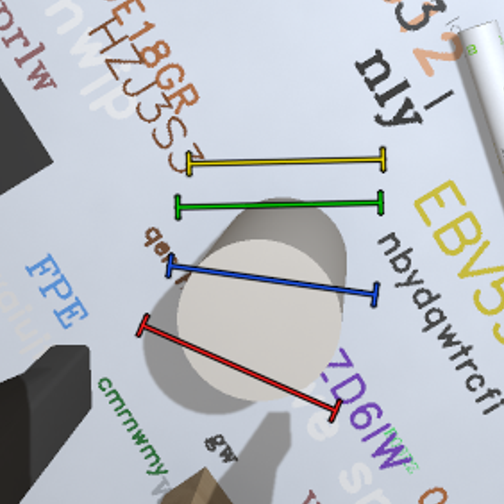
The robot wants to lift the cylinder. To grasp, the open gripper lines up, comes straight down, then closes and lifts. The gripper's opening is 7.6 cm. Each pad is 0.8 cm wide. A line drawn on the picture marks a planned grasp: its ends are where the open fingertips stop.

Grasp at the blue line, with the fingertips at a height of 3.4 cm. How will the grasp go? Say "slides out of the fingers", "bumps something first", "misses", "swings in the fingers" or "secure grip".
secure grip
